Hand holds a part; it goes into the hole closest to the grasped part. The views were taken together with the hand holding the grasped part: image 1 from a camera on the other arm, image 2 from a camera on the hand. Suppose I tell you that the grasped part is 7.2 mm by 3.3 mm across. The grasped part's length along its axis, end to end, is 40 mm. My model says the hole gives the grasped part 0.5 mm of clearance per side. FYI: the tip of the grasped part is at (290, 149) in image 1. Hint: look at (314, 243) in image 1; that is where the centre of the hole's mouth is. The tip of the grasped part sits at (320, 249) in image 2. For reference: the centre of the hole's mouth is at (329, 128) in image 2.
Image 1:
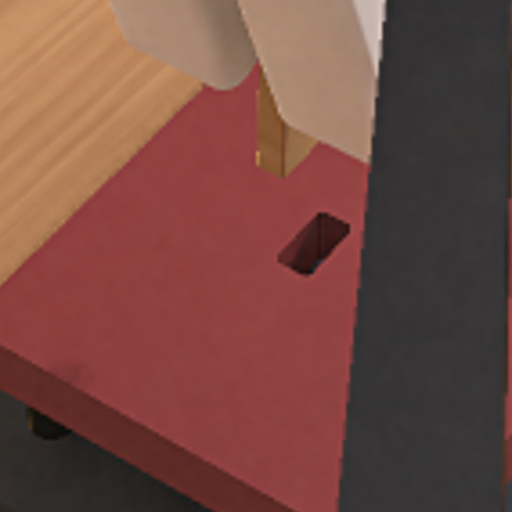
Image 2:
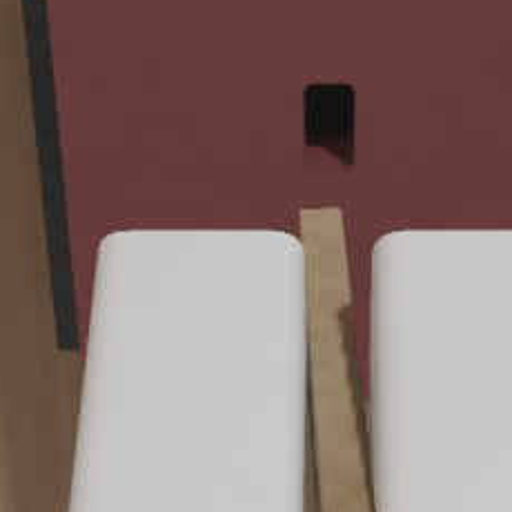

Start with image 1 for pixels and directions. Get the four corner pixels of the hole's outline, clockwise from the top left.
(320, 209), (354, 227), (308, 278), (273, 260)
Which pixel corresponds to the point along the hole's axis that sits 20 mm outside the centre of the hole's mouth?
(312, 105)
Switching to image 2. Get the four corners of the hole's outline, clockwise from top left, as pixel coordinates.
(303, 83), (355, 83), (354, 172), (304, 172)
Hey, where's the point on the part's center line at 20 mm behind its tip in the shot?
(333, 390)
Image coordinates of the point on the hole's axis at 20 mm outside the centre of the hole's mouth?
(328, 243)
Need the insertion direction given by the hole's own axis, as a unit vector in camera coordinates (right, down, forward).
[0.00, -0.57, 0.82]
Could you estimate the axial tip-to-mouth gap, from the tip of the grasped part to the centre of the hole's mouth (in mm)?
16
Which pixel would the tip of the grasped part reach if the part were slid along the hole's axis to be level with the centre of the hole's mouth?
(321, 159)
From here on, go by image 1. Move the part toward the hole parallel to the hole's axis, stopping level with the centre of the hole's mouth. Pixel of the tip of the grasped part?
(293, 258)
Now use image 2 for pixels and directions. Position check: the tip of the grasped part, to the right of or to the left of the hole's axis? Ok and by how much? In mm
1 mm left
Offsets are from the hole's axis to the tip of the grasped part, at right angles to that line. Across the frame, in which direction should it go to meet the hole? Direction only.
right
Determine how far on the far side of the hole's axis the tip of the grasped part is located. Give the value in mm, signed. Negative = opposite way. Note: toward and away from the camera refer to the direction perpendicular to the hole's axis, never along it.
3
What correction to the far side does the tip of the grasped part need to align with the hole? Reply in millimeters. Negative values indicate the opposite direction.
-3
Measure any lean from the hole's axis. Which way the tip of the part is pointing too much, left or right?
It points too much to the left.
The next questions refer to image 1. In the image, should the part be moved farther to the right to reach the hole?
Yes
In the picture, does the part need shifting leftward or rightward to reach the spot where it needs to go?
It needs shifting rightward.
